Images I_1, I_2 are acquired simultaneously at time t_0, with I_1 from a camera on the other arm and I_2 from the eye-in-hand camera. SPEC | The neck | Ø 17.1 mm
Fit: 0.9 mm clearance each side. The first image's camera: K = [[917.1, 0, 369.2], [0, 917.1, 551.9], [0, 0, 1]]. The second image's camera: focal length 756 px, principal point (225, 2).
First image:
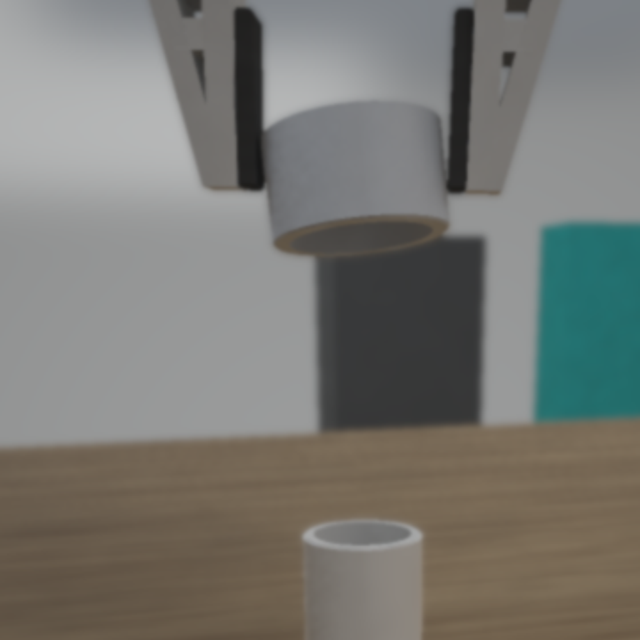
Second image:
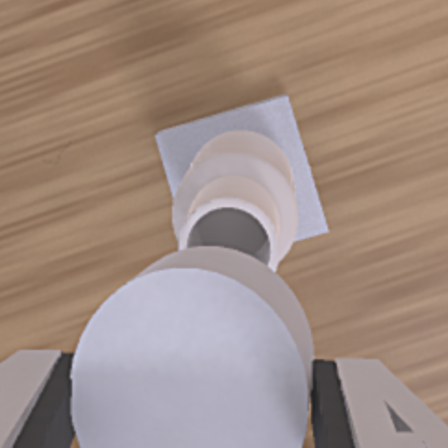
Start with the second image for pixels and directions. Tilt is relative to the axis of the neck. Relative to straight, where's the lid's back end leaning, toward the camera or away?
It's leaning toward the camera.
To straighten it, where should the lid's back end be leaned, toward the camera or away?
It should be leaned away from the camera.
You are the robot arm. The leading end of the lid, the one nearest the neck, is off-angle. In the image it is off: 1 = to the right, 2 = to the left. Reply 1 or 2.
1
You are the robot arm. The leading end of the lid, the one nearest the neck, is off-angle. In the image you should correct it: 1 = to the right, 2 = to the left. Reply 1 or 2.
2
